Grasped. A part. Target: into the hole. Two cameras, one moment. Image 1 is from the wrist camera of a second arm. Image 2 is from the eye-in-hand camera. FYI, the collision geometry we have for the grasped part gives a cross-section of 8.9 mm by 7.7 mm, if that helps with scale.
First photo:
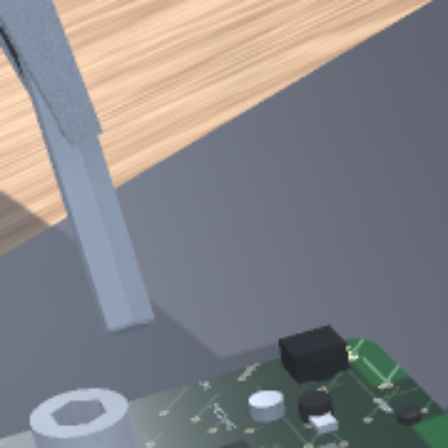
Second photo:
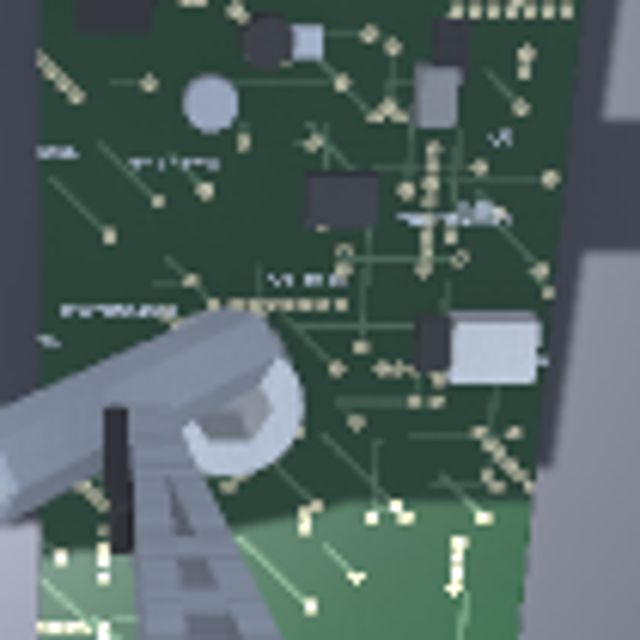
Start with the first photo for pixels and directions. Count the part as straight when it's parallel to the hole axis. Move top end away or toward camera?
toward
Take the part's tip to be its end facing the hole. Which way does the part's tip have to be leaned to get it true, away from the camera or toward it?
Away
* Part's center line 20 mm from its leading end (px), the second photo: [142, 396]
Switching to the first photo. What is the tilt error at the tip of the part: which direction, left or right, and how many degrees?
Right, 5°
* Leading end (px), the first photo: [130, 329]
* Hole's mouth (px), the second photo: [231, 409]
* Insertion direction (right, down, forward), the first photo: [0.07, 0.83, 0.55]
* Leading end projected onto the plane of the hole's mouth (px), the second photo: [231, 311]
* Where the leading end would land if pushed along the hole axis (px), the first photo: [143, 392]
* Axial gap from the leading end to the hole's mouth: 11.7 mm
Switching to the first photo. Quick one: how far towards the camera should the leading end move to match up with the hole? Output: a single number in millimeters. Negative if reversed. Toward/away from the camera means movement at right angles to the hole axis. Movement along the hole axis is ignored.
2.5
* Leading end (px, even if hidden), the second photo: [243, 345]
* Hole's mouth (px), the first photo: [78, 412]
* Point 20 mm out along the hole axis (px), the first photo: [53, 302]
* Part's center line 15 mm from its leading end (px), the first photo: [102, 240]
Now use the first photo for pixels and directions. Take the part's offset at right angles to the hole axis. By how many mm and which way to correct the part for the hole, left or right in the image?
10.9 mm left
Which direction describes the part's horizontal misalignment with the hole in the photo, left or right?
Right
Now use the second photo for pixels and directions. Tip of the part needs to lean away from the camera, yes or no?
No
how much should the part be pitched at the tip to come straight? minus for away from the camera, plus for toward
+14°
